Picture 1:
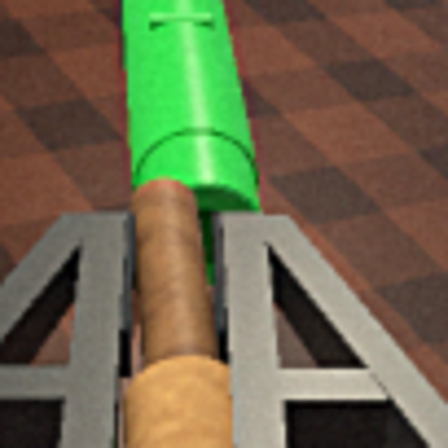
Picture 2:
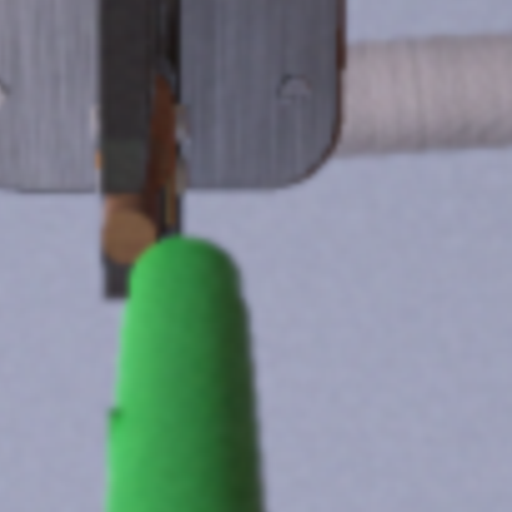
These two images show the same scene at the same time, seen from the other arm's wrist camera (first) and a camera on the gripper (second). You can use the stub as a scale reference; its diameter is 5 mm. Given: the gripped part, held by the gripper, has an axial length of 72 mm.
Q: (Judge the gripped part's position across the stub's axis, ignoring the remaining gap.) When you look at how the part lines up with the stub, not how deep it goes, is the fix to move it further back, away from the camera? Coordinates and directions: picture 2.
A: No
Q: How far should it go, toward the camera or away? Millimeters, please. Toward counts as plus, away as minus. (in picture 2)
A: +3.2 mm
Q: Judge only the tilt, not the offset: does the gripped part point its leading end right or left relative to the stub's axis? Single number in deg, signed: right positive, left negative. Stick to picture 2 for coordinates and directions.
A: 0
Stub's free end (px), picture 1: (163,206)
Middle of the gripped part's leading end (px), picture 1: (202,237)
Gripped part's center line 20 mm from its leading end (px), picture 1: (187,122)
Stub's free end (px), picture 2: (128,238)
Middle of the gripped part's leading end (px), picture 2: (186,287)
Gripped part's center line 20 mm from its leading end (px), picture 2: (186,381)
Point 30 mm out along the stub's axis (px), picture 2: (117,371)
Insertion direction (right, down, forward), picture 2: [0.07, -0.54, 0.84]
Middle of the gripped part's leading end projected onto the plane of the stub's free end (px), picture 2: (186,272)
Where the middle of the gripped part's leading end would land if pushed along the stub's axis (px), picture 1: (206,262)
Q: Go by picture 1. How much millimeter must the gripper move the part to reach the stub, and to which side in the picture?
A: 2.7 mm to the left
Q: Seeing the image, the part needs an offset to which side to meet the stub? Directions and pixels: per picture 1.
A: The left
